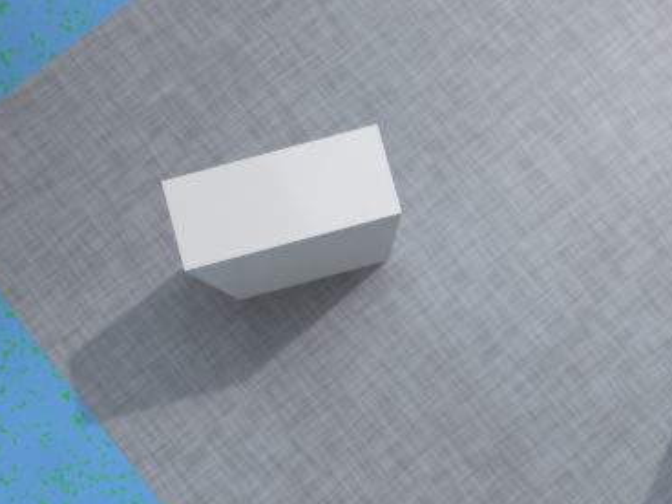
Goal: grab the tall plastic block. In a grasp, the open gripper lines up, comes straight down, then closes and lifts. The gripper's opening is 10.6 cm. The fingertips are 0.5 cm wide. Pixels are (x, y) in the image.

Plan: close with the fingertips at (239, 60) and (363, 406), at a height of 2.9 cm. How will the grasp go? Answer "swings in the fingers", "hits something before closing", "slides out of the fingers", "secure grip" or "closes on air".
secure grip
